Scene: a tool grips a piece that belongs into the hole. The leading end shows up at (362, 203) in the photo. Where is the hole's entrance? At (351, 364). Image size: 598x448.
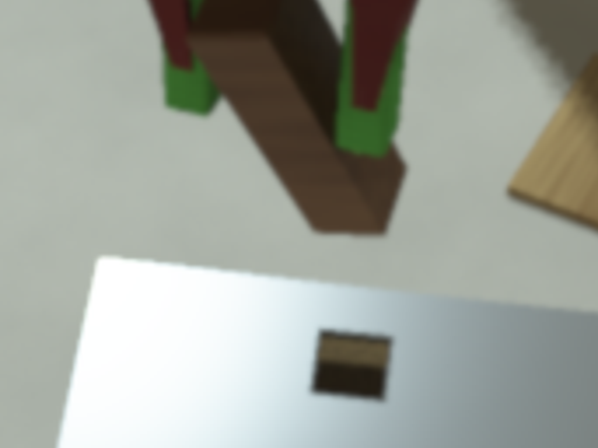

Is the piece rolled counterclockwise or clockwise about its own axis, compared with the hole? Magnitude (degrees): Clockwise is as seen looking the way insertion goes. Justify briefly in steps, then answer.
Across its leading end, its midline runs from (330, 202) to (394, 204)
Matched to the hole, that would run from (329, 208) to (395, 198)
So it's rolled about 11° clockwise
So: clockwise, 11°
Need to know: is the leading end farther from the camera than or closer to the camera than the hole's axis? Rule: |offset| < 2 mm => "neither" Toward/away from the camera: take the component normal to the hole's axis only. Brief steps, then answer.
Leading end at (362, 203), hole at (351, 364)
Gap along the axis ≈ 45.7 mm
Pushed straight in, it lands at (353, 352)
Its miss has a component of 12.0 px farther from the camera
Scale that way ≈ 4.62 px/mm
Offset = 12.0 / 4.62 = 2.6 mm
So: farther
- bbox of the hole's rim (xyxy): [312, 330, 390, 399]
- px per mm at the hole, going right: 5.3
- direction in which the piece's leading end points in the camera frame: [0.39, 0.38, 0.84]
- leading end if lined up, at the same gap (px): (360, 216)
